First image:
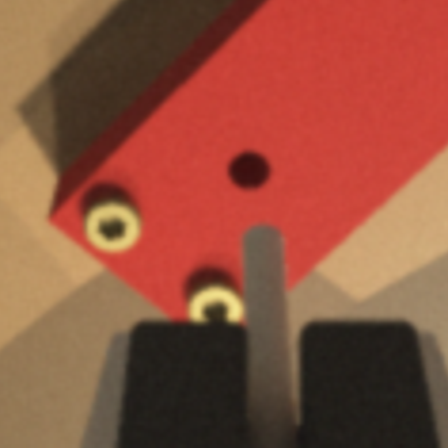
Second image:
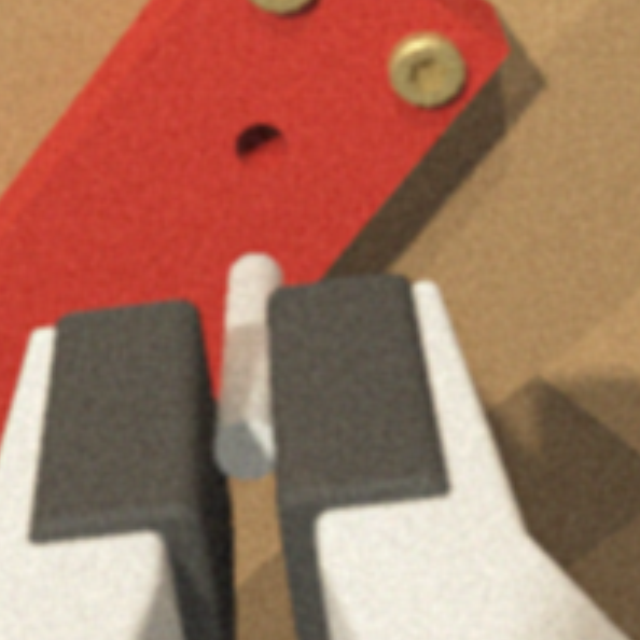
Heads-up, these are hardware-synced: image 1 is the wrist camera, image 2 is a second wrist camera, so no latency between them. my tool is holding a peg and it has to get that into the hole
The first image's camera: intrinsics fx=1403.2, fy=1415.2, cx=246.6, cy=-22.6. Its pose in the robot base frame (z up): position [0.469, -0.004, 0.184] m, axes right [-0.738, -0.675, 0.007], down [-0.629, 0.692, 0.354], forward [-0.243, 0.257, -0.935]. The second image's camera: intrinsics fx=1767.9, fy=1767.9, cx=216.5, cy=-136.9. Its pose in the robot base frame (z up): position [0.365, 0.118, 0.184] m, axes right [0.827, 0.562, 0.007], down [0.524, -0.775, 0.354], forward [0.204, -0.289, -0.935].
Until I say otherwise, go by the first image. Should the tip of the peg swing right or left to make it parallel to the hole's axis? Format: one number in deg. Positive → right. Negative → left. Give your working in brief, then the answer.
Tip at [262, 240]
20 mm back along its center line: [270, 394]
If it were straight, that would be at [266, 359]
The difference has a component of 3.5 px right
At about 11.14 px/mm, that's 3.5 / 11.14 = 0.3 mm
Its tail end leans asin(0.3 / 20) = 1° that way, so its tip points left
Answer: 1

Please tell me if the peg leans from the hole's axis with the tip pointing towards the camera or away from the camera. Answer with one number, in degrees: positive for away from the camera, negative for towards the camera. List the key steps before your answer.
If it were straight, the peg would be seen about 31° from end-on
It's seen about 43° from end-on
Its tail end leans 43 - 31 = 12° away from the camera, so its tip points towards the camera
Answer: -12

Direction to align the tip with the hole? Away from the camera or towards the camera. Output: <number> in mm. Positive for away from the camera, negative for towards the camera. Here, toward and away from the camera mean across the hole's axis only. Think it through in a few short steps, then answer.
The first image: tip at [262, 240], hole at [249, 170]
The second image: tip at [256, 279], hole at [261, 146]
Let g be the gap along the axis, d the offset away from the first image's camera, and s the offset to the right in the first image
s ≈ 1.2 mm
In the first image it looks 7.0 mm out along the axis: 0.48 g + 0.88 d - 0.01 s = 7.0
In the second image it looks 10.9 mm out along the axis: 0.5 g - 0.86 d + 0.09 s = 10.9
Solving: g = 18.2 mm, d = -2.0 mm
Answer: 2.0
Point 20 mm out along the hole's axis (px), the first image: [250, 266]
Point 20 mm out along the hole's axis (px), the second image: [268, 270]
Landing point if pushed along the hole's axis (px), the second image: [251, 166]
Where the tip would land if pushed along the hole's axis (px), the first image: [259, 155]
